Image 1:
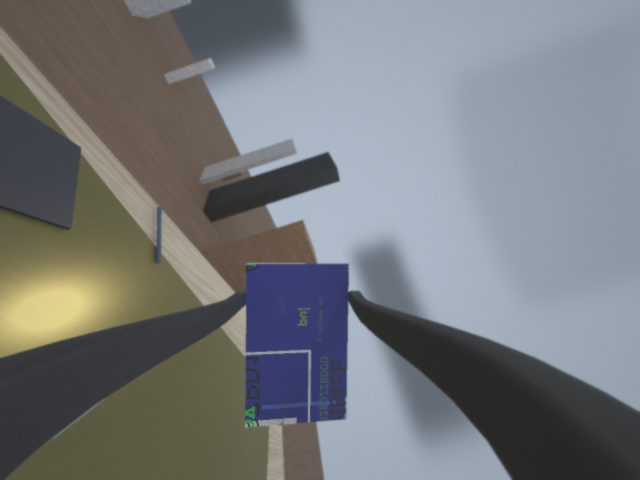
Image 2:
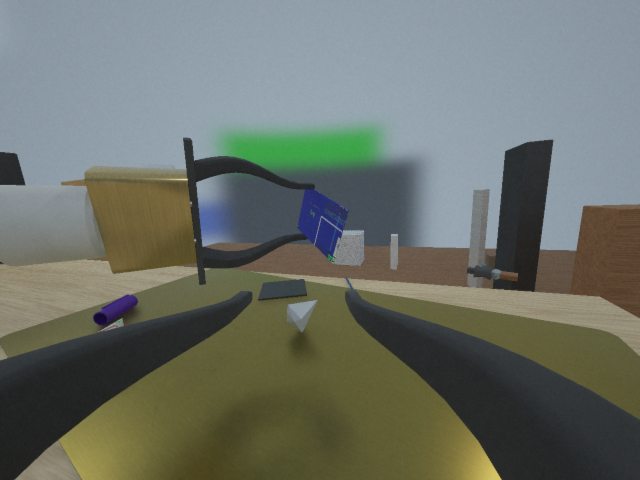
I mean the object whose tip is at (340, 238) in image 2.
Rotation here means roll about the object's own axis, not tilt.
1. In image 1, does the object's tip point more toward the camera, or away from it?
Away
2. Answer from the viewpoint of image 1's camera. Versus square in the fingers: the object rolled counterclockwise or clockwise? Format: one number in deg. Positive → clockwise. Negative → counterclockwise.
-6
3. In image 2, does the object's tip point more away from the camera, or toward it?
Toward
